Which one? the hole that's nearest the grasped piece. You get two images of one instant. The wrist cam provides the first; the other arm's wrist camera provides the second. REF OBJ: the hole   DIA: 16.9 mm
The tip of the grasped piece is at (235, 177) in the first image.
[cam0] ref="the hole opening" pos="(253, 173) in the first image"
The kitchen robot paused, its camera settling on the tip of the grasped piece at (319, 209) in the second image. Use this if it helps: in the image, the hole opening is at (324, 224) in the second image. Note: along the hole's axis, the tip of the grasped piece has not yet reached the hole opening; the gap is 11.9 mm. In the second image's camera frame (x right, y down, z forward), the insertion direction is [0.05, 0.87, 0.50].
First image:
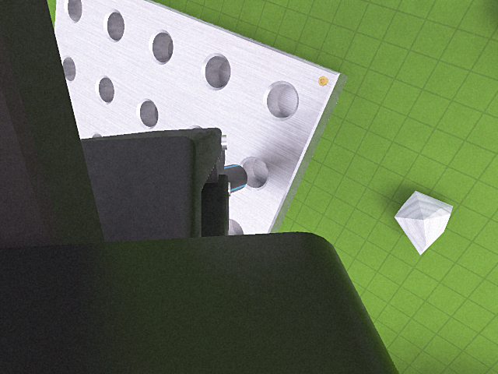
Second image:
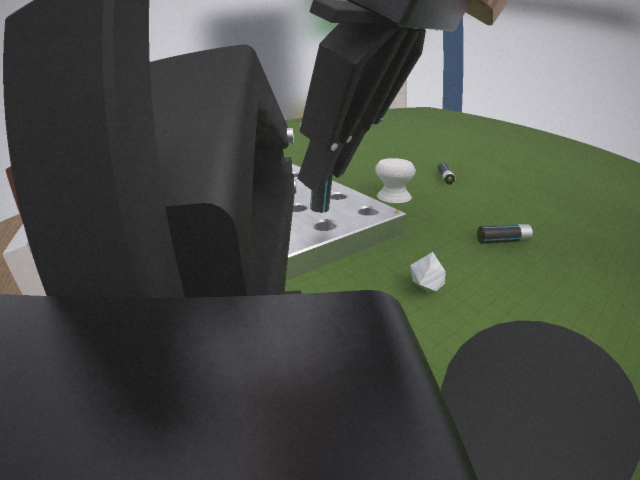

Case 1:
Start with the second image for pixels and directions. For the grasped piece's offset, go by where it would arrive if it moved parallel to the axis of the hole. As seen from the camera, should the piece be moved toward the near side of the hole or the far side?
near
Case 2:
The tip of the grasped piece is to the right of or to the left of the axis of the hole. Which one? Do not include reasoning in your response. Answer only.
left
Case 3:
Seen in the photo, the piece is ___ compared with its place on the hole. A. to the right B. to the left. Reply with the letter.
B
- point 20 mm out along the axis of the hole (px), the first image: (234, 181)
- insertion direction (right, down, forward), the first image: [0.50, -0.22, 0.84]
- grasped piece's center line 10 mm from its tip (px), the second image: (320, 196)
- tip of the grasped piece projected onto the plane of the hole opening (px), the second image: (320, 223)
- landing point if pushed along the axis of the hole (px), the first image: (246, 173)
